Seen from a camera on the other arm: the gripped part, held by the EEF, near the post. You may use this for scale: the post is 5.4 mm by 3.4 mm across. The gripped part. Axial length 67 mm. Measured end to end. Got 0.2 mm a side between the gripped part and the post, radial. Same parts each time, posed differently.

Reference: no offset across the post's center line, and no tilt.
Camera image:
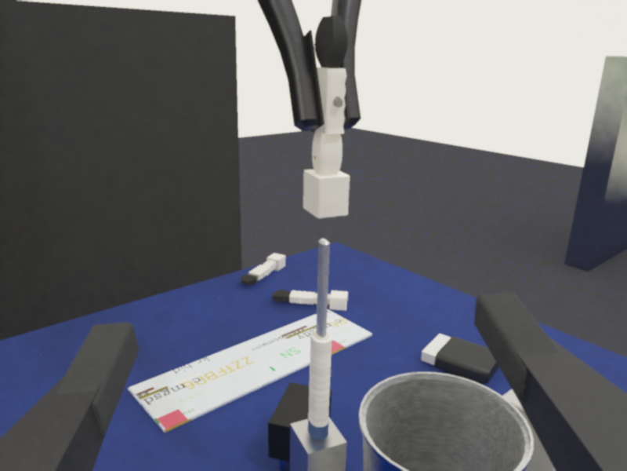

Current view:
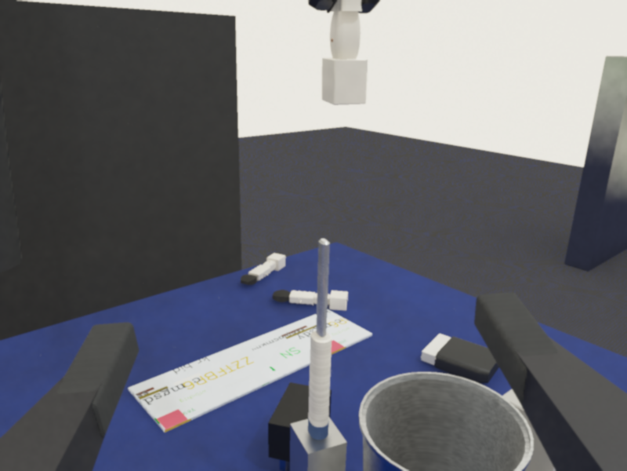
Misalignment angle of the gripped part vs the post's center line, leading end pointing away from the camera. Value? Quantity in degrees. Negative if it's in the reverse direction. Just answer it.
2
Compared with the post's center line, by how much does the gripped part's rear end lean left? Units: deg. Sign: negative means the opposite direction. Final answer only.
1
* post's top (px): (324, 240)
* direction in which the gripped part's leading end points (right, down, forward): [-0.01, 0.93, 0.37]

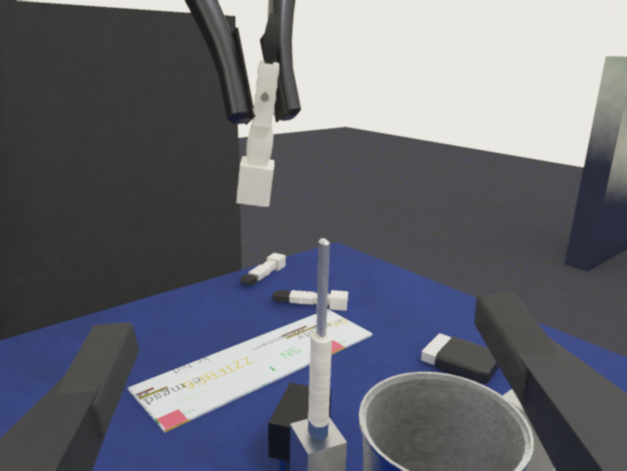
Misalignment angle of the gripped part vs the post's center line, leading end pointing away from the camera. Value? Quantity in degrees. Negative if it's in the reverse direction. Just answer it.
3
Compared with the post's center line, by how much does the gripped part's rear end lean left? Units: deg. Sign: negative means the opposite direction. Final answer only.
-7
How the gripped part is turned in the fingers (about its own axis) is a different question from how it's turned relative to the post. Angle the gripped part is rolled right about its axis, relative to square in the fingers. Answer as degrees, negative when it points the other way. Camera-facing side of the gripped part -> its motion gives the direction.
-24
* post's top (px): (324, 240)
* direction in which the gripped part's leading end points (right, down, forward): [-0.15, 0.92, 0.37]

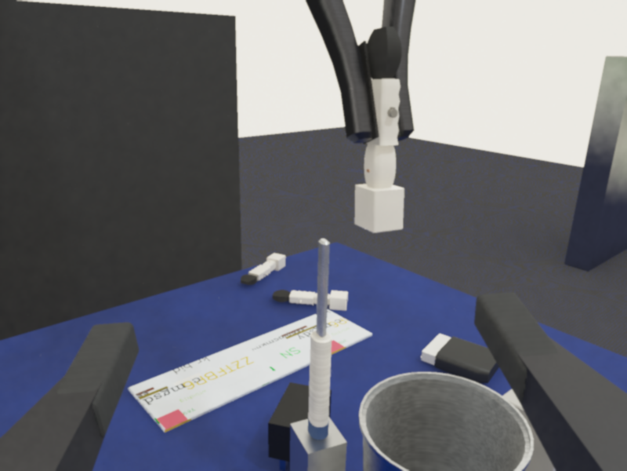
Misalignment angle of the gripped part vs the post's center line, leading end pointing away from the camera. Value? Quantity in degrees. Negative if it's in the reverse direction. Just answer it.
-4
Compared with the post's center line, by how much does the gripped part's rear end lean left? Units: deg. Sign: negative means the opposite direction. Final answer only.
2
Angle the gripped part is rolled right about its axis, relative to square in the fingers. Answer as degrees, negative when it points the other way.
0
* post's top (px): (324, 240)
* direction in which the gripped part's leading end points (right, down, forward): [0.01, 0.96, 0.26]

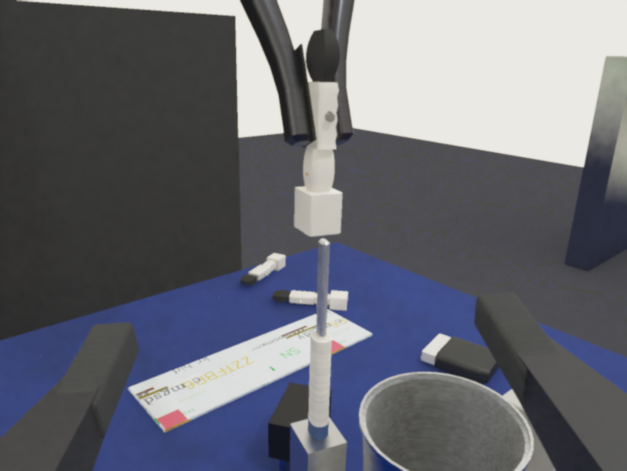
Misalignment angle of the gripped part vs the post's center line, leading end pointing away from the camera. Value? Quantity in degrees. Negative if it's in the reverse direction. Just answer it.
-3
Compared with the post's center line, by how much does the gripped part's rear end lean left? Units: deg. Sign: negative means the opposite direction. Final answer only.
0
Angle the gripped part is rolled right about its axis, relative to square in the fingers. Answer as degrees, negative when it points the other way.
-1
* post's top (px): (324, 240)
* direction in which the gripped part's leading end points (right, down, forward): [-0.03, 0.96, 0.29]

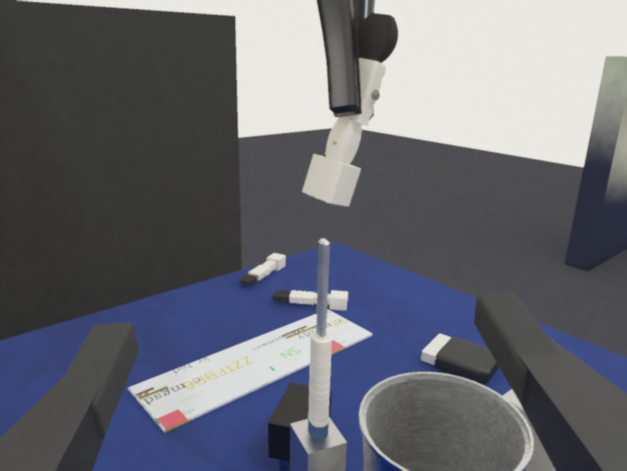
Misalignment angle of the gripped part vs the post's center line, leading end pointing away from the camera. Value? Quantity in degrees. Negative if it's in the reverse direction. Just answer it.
-9
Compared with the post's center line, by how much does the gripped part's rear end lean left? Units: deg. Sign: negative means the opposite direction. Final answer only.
-16
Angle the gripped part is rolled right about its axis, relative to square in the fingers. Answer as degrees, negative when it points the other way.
-16
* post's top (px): (324, 240)
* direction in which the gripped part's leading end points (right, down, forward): [-0.30, 0.94, 0.18]

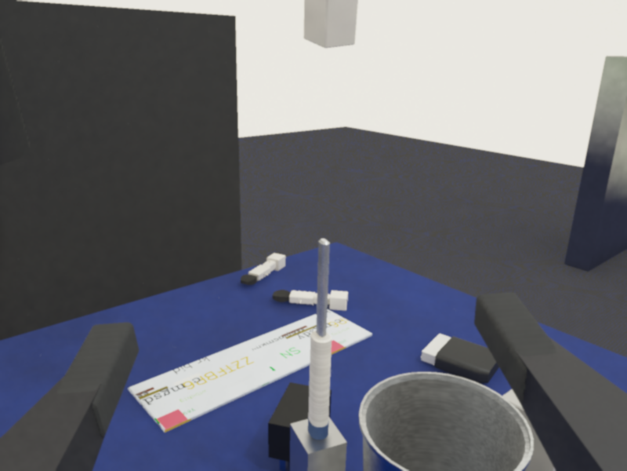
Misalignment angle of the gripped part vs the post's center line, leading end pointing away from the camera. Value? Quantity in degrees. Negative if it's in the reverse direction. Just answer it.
14
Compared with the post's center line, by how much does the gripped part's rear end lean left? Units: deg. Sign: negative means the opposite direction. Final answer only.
-1
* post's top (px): (324, 240)
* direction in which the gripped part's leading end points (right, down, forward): [-0.03, 0.83, 0.56]

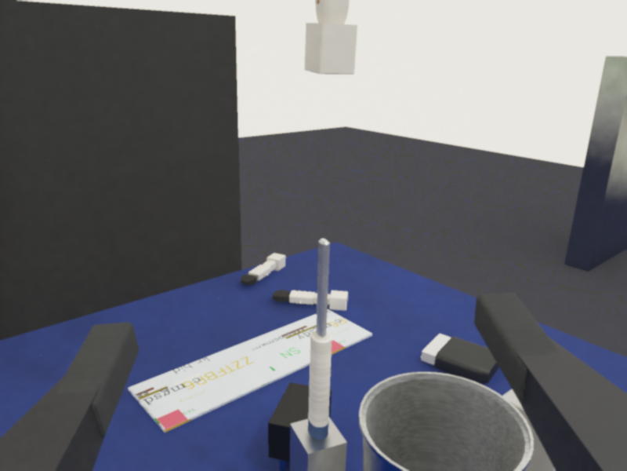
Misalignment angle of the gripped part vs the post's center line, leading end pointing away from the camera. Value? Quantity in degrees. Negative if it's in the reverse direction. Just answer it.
2
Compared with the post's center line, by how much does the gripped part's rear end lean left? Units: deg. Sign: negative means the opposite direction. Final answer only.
-1
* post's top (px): (324, 240)
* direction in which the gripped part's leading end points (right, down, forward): [-0.04, 0.93, 0.37]
